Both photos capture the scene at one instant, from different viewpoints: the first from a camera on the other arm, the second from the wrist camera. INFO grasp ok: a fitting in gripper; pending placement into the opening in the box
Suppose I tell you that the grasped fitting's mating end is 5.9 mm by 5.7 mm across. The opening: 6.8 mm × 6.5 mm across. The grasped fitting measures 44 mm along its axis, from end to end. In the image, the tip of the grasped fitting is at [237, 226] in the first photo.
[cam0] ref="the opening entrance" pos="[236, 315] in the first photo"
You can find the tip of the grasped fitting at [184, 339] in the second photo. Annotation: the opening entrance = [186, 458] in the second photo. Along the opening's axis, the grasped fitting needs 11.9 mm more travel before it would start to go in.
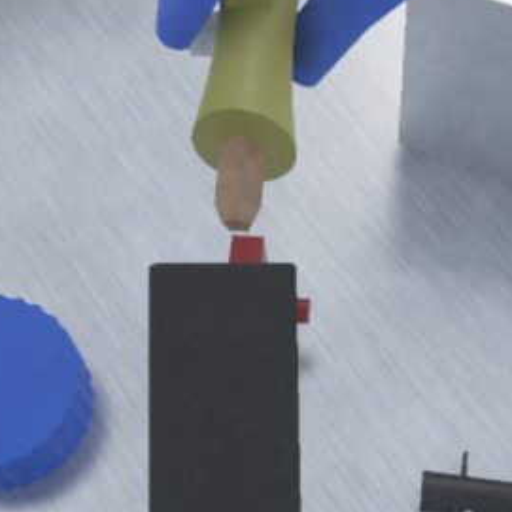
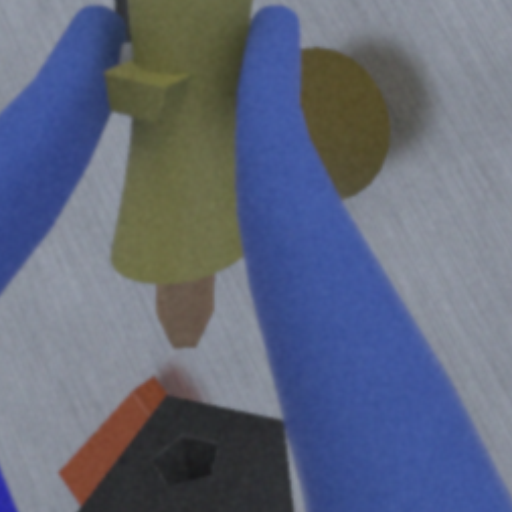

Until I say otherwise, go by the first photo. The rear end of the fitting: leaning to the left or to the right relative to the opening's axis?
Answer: Right
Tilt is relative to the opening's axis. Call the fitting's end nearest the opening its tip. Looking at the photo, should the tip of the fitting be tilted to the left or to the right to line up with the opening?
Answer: To the right.
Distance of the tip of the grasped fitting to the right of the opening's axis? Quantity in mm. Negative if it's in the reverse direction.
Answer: 0
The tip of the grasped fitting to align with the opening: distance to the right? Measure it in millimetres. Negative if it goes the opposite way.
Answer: 0
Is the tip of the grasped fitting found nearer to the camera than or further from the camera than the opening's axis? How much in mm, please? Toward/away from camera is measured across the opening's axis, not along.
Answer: Further, 2 mm
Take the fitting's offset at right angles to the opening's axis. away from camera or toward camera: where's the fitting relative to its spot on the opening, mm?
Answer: away from camera, 2 mm
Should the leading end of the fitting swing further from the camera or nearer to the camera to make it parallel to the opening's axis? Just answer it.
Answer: Further
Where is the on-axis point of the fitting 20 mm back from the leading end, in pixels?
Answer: [251, 82]
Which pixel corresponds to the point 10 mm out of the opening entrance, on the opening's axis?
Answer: [235, 235]
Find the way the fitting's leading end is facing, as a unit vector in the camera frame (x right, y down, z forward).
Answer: [-0.06, 0.97, -0.23]
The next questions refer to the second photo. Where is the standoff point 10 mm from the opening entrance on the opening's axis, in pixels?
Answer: [175, 371]
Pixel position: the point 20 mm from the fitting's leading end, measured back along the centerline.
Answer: [189, 151]
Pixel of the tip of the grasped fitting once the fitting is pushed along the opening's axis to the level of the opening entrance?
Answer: [197, 442]
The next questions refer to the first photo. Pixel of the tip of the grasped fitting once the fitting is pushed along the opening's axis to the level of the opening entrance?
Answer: [238, 320]
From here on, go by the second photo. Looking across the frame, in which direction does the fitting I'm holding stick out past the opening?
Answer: To the right.
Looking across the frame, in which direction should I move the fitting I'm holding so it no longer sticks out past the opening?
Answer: To the left.
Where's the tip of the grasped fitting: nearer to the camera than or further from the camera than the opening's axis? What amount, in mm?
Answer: Further, 2 mm
